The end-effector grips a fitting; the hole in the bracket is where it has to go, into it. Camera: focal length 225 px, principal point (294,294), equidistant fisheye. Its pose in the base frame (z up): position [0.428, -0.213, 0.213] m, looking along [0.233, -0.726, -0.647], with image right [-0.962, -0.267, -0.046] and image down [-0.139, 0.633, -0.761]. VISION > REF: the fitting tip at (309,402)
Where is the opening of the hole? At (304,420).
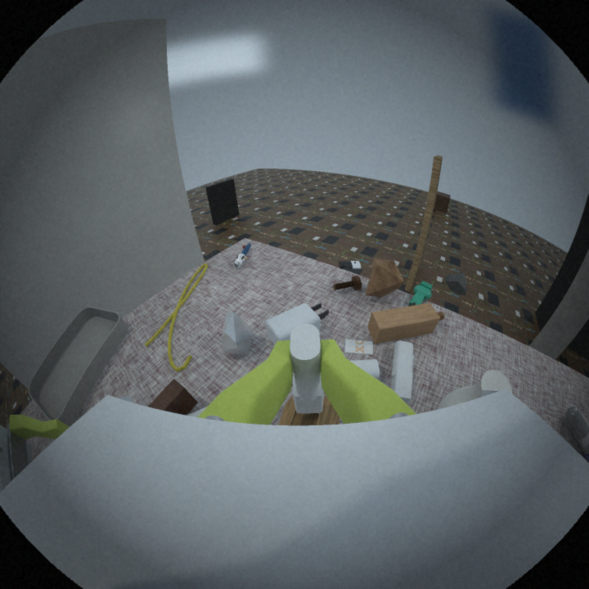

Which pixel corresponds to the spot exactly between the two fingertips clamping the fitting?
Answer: (306,355)

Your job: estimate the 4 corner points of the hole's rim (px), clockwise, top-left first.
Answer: (296,407), (319,412), (313,434), (290,428)

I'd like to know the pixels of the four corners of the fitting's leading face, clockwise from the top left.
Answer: (297,391), (321,391), (322,412), (296,413)

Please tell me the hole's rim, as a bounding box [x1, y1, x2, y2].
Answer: [290, 407, 319, 434]

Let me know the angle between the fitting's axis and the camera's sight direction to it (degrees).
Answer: 24 deg

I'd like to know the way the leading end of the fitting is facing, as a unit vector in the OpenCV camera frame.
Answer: [0.08, 0.78, 0.62]

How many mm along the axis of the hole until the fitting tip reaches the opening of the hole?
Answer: 23.4 mm

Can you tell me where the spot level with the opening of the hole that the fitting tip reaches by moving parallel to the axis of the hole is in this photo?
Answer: (308,413)

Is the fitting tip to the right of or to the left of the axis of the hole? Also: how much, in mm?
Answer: Right, 2.9 mm

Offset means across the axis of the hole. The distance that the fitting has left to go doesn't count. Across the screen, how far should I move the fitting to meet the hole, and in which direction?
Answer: 2.9 mm to the left

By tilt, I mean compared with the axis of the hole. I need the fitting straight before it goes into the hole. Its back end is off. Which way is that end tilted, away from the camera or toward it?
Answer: Away from the camera.

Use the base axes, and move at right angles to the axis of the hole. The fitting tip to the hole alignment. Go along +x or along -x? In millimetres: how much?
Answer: +x, 1.5 mm

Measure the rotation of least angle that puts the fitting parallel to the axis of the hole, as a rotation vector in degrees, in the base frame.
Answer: [-2, -2, 0]

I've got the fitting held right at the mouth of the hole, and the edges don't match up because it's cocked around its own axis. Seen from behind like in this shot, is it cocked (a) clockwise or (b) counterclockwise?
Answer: b

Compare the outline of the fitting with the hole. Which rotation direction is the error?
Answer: Counterclockwise

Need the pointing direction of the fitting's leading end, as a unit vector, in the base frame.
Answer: [-0.04, 0.03, -1.00]

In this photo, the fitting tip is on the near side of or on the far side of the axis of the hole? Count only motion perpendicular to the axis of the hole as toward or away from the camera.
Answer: Far side

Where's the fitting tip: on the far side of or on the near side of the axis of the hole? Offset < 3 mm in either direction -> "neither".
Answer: Far side

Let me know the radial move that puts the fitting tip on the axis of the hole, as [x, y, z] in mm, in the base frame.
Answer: [1.5, 6.0, 0.0]
